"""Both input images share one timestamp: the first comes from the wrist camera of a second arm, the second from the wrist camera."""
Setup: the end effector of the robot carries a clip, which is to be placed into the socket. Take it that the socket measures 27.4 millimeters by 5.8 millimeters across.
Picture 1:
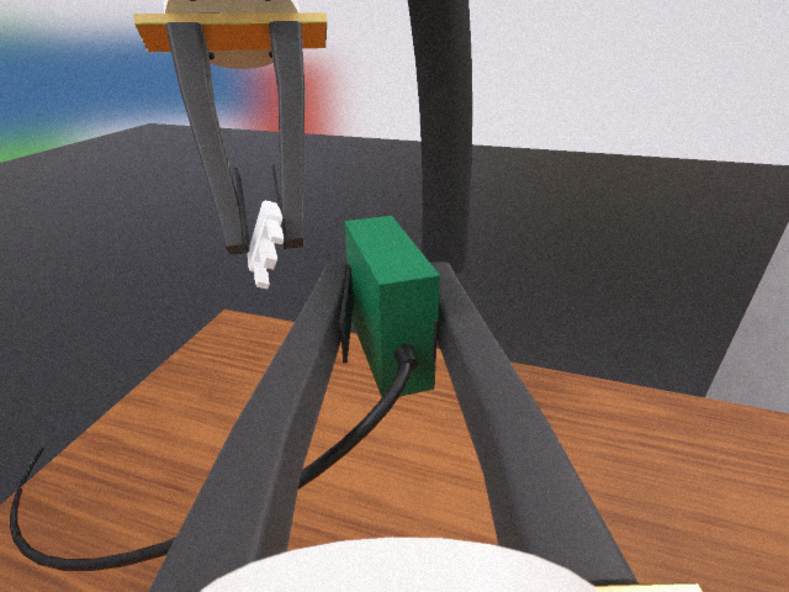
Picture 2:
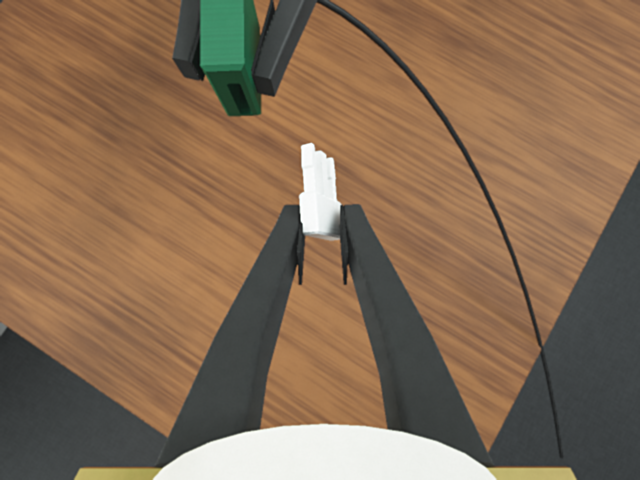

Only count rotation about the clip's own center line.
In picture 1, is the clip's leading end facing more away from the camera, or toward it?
toward

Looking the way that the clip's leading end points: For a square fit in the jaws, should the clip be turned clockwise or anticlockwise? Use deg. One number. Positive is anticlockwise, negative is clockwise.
-24

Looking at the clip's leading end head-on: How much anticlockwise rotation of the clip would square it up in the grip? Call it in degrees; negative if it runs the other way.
+24

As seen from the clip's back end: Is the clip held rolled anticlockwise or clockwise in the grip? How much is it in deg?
anticlockwise, 24 deg
